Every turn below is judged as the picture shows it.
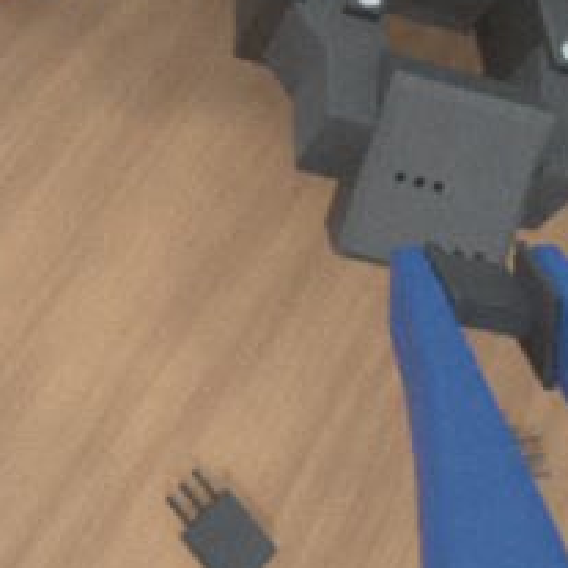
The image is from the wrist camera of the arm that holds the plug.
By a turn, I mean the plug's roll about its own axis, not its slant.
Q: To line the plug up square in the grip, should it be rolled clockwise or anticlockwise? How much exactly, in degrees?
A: anticlockwise, 13 deg
